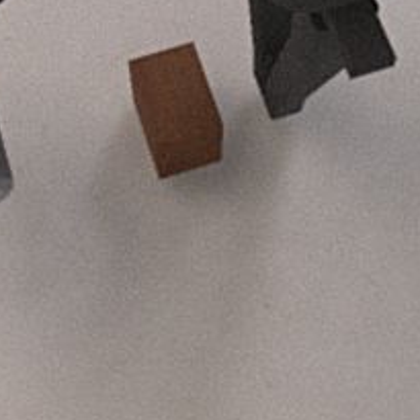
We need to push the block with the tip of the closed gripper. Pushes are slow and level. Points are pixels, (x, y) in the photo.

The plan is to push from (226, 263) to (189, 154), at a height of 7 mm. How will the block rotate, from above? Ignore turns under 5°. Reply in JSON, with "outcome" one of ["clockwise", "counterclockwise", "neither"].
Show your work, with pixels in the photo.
In the photo, it goes mostly up.
The center of mass is at (175, 112). Projected to the push's height, it's at (176, 123).
The push's line passes through the center of mass.
Pushing up, through the center of mass, slides it with almost no turn.
Answer: {"outcome": "neither"}
